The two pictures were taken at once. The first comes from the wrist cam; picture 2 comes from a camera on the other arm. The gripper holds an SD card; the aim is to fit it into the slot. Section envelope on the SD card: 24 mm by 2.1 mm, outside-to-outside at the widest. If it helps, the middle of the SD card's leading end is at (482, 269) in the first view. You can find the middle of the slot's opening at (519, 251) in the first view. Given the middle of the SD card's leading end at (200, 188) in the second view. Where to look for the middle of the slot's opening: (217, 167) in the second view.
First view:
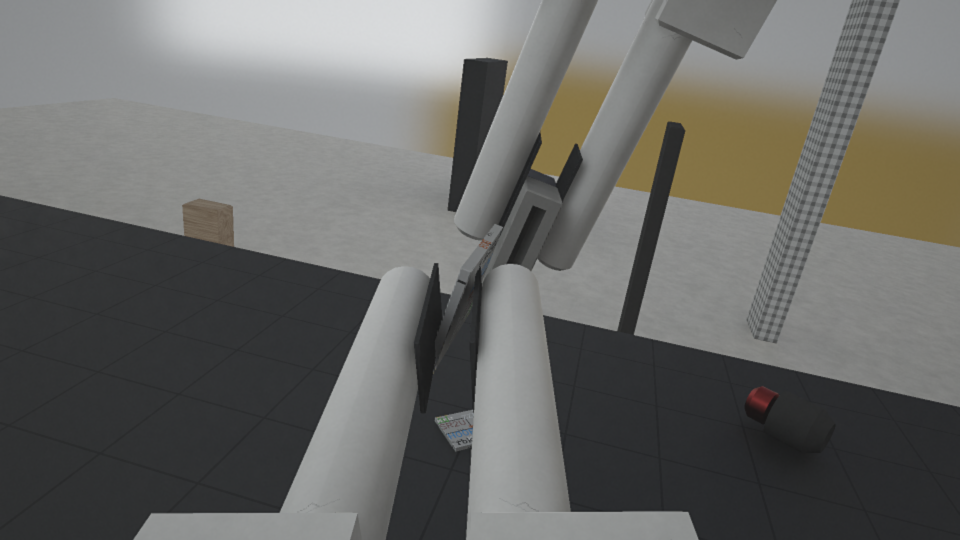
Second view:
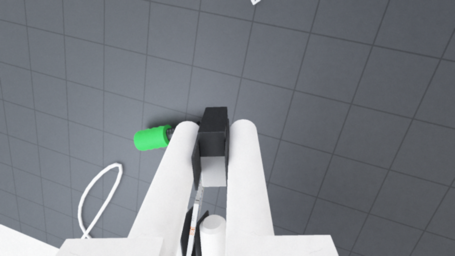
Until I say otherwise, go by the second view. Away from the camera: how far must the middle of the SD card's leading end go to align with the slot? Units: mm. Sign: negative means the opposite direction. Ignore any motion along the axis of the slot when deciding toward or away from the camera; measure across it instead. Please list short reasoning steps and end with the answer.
The second view: leading end at (200, 188), slot at (217, 167)
The first view: leading end at (482, 269), slot at (519, 251)
Let g be the gap along the axis, d the offset away from the second view's camera, and s the offset to the right in the second view
s ≈ -8.6 mm
In the second view it looks 9.9 mm out along the axis: 0.87 g - 0.49 d - 0.02 s = 9.9
In the first view it looks 3.6 mm out along the axis: 0.38 g + 0.76 d + 0.53 s = 3.6
Solving: g = 13.4 mm, d = 4.0 mm
Answer: -4.0
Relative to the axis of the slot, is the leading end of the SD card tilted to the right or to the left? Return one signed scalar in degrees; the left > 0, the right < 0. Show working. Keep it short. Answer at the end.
Leading end at (200, 188)
30 mm back along its center line: (193, 236)
If it were straight, that would be at (204, 237)
The difference has a component of 11.7 px to the left
At about 1.91 px/mm, that's 11.7 / 1.91 = 6.1 mm
Its rear end leans asin(6.1 / 30) = 12° that way, so its leading end points to the right
Answer: -12
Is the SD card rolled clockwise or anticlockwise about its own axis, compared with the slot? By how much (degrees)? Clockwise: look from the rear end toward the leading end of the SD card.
anticlockwise, 2°
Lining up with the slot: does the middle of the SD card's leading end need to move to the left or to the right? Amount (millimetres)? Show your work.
Leading end at (200, 188), slot at (217, 167)
Gap along the axis ≈ 13.4 mm
Pushed straight in, it lands at (198, 164)
Its miss has a component of 18.6 px to the left
Scale that way ≈ 2.16 px/mm
Offset = 18.6 / 2.16 = 8.6 mm
Answer: right, 8.6 mm
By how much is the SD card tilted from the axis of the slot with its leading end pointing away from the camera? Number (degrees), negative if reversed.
-1
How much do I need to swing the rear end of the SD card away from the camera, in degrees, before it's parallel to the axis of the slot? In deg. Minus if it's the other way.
-1
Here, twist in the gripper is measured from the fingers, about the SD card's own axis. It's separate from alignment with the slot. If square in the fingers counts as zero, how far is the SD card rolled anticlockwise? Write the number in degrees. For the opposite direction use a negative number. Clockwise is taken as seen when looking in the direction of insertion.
-22
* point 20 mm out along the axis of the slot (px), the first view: (522, 283)
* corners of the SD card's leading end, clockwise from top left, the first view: (495, 223), (503, 227), (469, 312), (462, 309)
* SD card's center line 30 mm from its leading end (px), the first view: (448, 319)
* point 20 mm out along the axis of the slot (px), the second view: (219, 203)
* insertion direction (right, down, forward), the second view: [-0.04, -0.93, -0.36]
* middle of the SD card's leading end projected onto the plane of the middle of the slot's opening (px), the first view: (483, 248)
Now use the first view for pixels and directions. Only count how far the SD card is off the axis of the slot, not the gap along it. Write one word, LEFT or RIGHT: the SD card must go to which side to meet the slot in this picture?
RIGHT
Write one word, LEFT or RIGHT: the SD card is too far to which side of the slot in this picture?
LEFT
